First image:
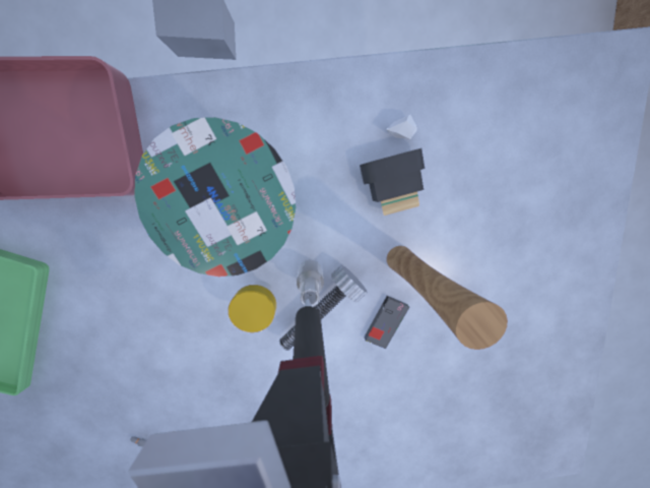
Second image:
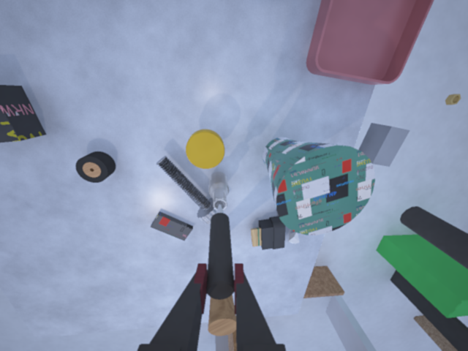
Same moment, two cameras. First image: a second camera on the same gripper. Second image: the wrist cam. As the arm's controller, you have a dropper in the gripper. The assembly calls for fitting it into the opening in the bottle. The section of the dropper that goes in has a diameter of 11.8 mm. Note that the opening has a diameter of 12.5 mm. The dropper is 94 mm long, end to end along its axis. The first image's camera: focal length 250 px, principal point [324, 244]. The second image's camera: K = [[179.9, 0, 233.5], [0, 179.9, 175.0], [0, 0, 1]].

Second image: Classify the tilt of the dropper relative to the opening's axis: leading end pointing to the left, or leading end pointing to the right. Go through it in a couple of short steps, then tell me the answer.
Leading end at [219, 205]
50 mm back along its center line: [220, 239]
If it were straight, that would be at [222, 238]
The difference has a component of 2.1 px to the left
At about 1.18 px/mm, that's 2.1 / 1.18 = 1.8 mm
Its tail end leans asin(1.8 / 50) = 2° that way, so its leading end points to the right
Final answer: right

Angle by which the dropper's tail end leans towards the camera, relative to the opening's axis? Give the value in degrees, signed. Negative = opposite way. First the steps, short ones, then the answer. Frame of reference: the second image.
Leading end at [219, 205]
50 mm back along its center line: [220, 239]
If it were straight, that would be at [222, 238]
The difference has a component of 0.9 px further from the camera
At about 0.9 px/mm, that's 0.9 / 0.9 = 1.0 mm
Its tail end leans asin(1.0 / 50) = 1° that way, so its leading end points nearer to the camera
Final answer: -1

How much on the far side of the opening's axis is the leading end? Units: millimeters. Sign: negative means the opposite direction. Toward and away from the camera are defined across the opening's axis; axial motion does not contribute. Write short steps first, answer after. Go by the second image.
The second image: leading end at [219, 205], opening at [220, 205]
The first image: leading end at [307, 300], opening at [309, 298]
Let g be the gap along the axis, d the offset away from the second image's camera, and s the offset to the right in the second image
s ≈ -0.3 mm
In the second image it looks -0.1 mm out along the axis: 0.55 g + 0.83 d = -0.1
In the first image it looks -1.8 mm across the axis (right is positive): 0.97 d - 0.22 s = -1.8
Solving: g = 2.7 mm, d = -1.9 mm
Final answer: -1.9
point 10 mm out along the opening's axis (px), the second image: [220, 210]
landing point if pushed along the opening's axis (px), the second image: [219, 203]
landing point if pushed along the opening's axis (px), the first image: [307, 298]

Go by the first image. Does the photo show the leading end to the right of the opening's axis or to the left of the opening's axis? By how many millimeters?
1.8 mm left
